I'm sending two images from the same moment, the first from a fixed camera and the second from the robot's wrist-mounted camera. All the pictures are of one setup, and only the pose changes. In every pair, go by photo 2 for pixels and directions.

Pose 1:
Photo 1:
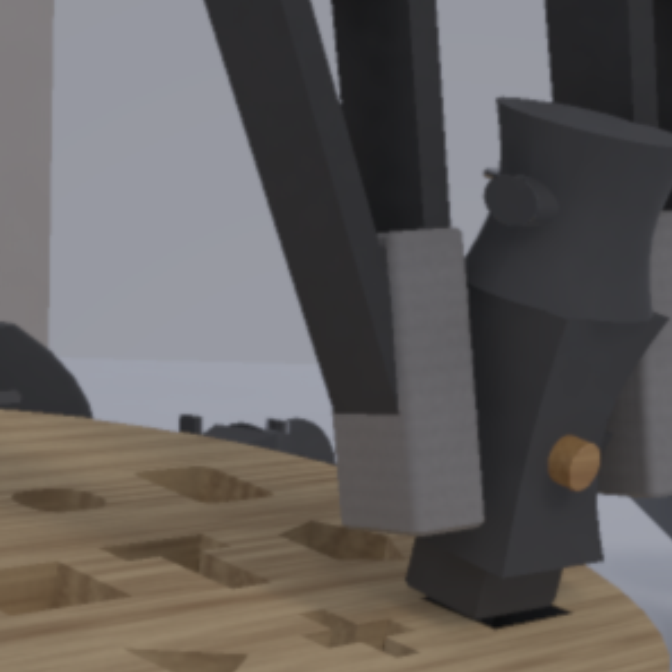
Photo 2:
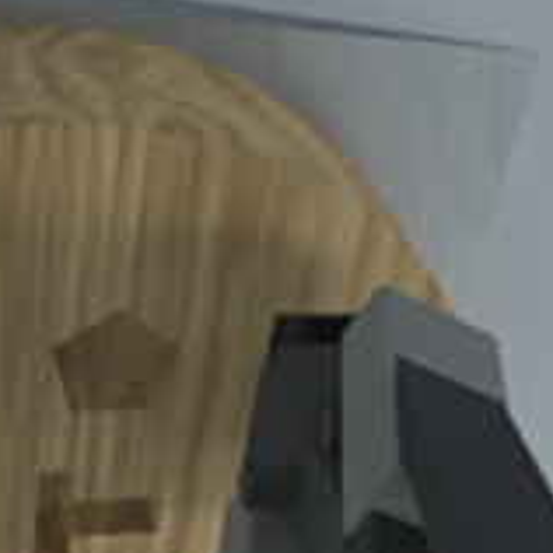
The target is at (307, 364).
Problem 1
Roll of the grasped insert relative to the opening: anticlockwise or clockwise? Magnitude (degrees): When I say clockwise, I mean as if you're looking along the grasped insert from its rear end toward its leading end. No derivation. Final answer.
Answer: Clockwise, 1 degree
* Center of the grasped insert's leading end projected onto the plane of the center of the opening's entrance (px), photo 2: (298, 384)

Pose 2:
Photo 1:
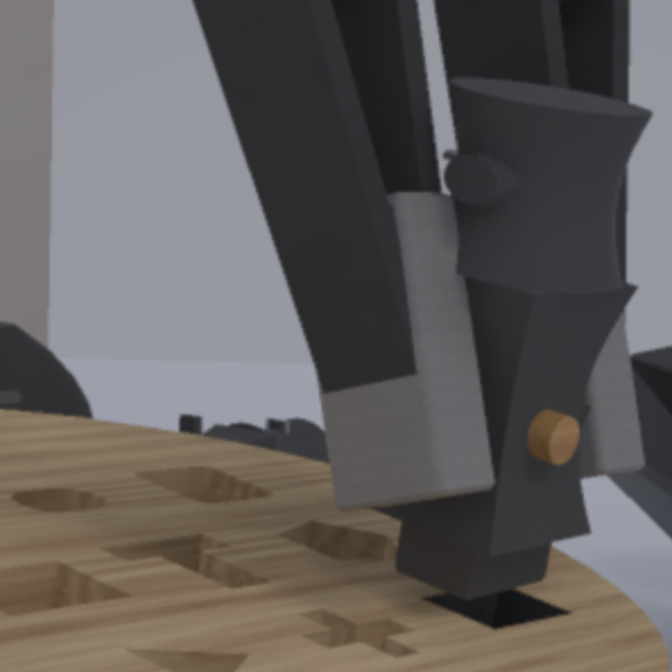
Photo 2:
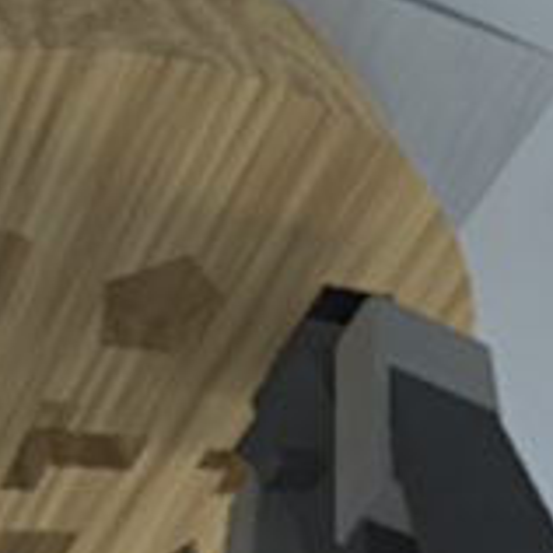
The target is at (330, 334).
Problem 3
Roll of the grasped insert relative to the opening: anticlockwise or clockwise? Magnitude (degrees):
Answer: 0 degrees
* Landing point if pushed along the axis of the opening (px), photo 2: (303, 347)

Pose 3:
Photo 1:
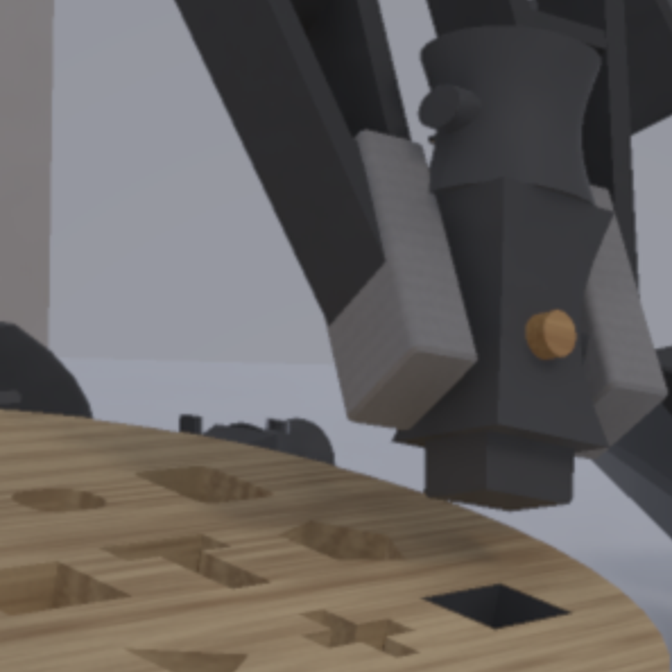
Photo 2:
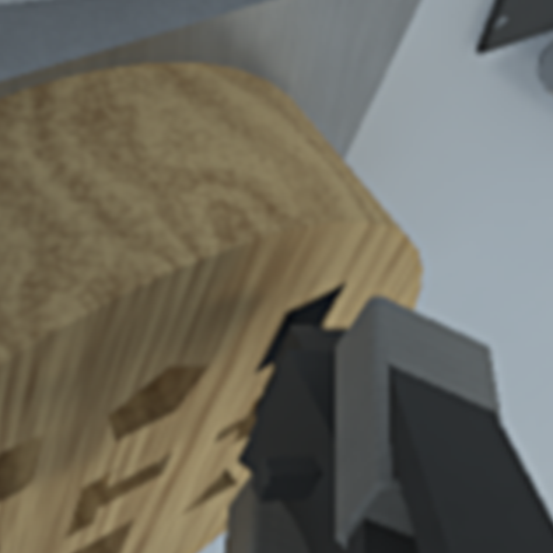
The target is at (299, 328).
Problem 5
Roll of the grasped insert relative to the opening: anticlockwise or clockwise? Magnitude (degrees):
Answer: Clockwise, 10 degrees
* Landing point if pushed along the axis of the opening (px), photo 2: (266, 314)

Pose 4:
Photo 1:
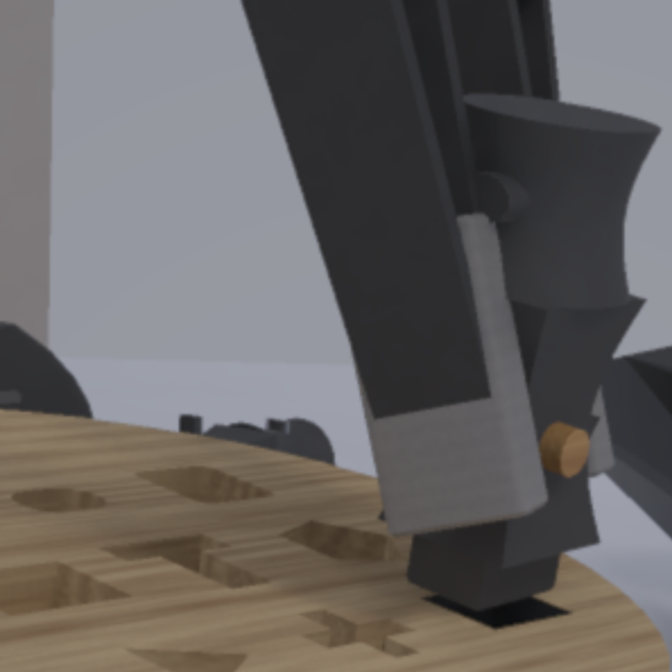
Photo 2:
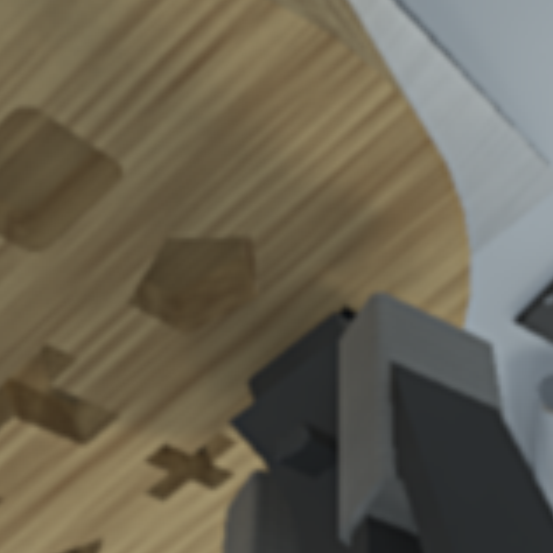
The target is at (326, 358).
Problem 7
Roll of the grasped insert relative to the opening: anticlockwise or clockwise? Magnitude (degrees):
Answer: Anticlockwise, 1 degree
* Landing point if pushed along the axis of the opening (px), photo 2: (312, 351)
